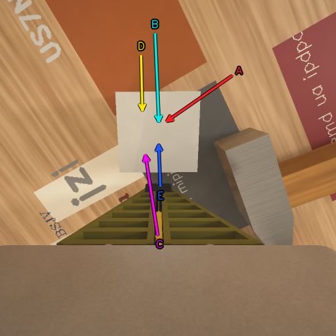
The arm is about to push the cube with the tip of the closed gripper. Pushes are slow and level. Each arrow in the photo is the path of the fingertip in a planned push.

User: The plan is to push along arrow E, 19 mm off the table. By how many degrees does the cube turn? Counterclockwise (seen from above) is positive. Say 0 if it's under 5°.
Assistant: 0
